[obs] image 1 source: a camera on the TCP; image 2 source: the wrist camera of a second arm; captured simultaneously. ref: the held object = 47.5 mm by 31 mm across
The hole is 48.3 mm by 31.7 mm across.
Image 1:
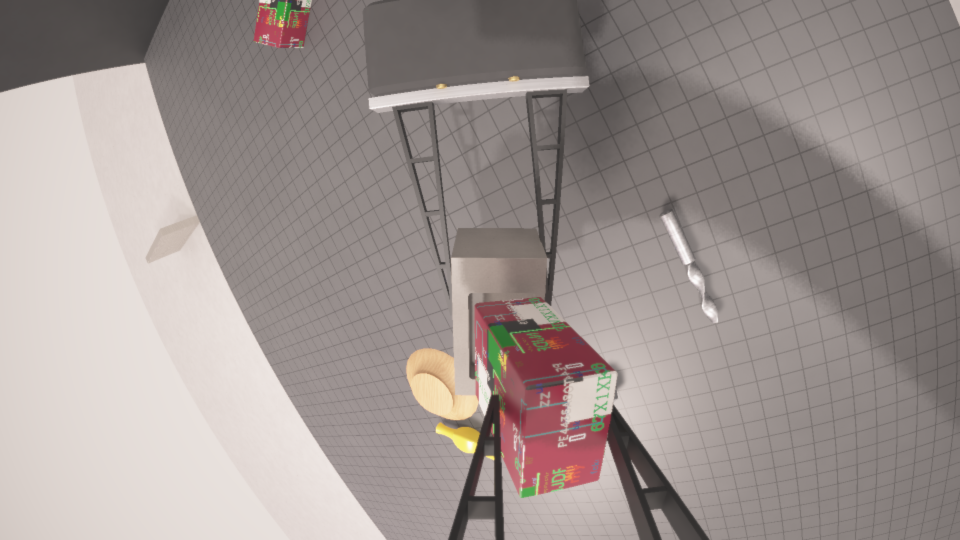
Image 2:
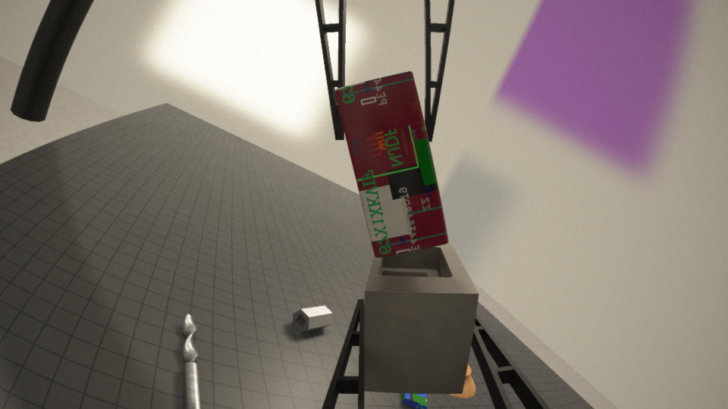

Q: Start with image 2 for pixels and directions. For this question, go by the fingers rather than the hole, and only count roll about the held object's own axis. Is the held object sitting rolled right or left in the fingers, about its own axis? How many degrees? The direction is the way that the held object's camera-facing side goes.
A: 0°
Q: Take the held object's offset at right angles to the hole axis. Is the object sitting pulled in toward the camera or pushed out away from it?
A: Pulled in toward the camera, 2.7 mm.
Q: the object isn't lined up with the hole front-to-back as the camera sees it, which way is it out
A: forward, toward the camera
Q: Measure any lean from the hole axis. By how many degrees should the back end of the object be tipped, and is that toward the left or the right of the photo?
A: 14°, toward the right.
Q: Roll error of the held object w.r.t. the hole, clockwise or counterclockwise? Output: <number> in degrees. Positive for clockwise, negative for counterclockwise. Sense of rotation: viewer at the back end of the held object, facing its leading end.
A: 0
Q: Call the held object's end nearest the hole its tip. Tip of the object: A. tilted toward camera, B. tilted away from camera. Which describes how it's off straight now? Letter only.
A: B
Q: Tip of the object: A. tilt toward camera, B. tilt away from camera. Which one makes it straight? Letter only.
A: A
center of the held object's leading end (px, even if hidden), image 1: (508, 348)
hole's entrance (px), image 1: (501, 338)
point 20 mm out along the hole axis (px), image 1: (502, 361)
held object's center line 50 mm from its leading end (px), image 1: (546, 408)
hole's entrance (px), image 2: (413, 259)
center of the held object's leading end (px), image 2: (410, 234)
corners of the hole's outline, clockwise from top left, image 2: (383, 245), (440, 247), (453, 277), (378, 275)
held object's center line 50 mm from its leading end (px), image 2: (386, 129)
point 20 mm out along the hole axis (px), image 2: (415, 219)
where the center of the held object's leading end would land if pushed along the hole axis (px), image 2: (408, 260)
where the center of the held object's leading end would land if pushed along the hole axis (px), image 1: (506, 334)
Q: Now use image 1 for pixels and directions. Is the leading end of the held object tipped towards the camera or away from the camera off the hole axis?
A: away
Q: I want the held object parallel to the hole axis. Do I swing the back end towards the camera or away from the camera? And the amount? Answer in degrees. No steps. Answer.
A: away, 3°
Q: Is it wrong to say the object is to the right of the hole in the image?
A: No
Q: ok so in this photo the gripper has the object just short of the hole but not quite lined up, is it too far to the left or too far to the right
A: too far to the right
